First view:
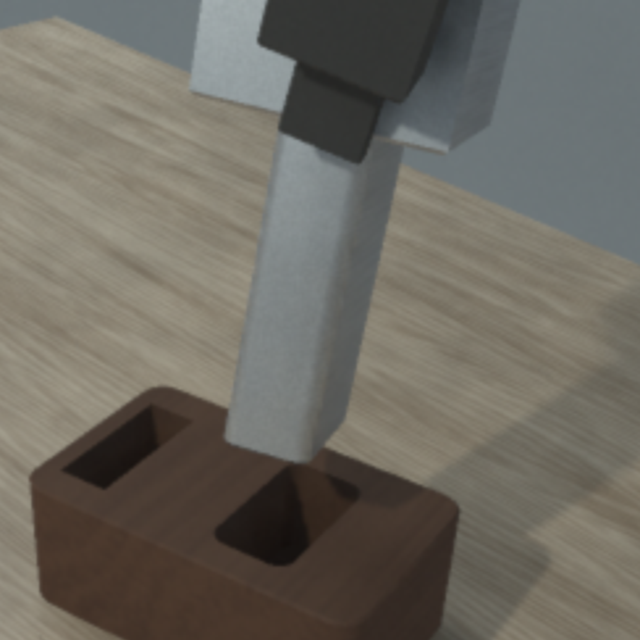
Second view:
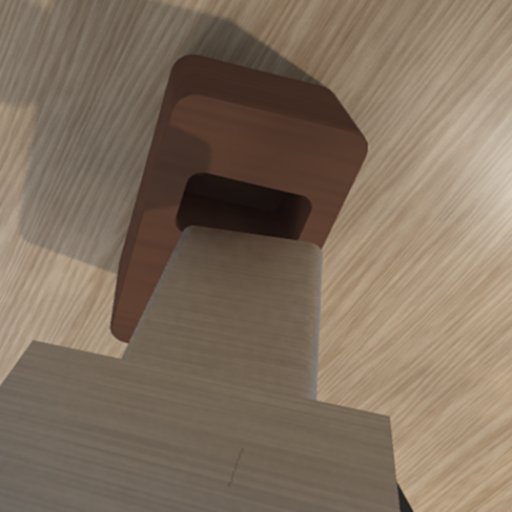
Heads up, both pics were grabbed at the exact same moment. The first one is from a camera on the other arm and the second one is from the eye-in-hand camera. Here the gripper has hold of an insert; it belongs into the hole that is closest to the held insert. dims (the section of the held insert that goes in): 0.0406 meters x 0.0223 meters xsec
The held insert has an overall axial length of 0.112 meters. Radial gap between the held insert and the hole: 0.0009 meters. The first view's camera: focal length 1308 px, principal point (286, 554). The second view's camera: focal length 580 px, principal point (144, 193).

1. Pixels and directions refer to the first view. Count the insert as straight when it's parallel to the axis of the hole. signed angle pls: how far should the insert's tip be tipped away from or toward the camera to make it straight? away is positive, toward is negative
+12.5°

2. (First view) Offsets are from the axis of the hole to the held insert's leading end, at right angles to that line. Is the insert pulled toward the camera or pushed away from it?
pushed

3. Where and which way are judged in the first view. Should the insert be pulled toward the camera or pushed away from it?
pulled

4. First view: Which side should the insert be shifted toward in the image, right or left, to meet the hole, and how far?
Right, 1.9 mm

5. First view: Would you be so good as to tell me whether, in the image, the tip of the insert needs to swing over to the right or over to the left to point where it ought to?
It needs to swing 7.2° over to the right.

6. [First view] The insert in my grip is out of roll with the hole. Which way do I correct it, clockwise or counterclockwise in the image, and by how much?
Clockwise, by 13.7°.

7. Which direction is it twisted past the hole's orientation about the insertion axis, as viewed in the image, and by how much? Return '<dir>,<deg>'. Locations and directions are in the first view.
counterclockwise,13.7

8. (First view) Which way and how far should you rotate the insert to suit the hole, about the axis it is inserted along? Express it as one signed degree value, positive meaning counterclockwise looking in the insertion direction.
-13.7°
